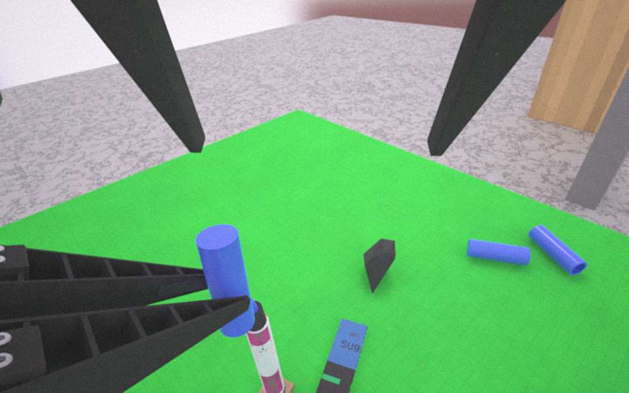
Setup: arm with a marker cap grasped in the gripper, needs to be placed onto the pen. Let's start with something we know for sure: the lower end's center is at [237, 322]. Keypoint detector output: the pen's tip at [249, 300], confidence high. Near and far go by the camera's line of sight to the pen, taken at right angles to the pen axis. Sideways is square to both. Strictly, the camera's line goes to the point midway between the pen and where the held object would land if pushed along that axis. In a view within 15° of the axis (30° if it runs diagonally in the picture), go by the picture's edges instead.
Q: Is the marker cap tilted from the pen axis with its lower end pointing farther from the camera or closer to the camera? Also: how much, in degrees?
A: closer, 6 degrees

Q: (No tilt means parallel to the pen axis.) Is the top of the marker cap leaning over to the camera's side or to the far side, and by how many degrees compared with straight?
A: To the far side, 6 degrees.

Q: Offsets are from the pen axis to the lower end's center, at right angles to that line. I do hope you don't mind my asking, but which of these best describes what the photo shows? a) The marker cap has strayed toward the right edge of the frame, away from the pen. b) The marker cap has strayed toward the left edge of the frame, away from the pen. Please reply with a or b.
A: b

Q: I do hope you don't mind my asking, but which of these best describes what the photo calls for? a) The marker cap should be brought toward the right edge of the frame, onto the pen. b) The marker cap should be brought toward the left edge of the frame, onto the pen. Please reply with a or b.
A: a

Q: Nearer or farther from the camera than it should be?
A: nearer

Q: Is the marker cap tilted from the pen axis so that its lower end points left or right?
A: left

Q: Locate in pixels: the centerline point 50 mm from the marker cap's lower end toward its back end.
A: [218, 244]

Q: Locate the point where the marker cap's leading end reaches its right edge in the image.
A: [254, 316]

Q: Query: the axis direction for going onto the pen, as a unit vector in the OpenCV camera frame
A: [0.06, 0.80, 0.59]

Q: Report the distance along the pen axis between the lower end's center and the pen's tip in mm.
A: 4 mm

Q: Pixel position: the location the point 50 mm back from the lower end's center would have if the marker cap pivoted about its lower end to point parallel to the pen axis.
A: [213, 253]

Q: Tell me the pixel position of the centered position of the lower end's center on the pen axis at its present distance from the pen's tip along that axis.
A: [248, 296]
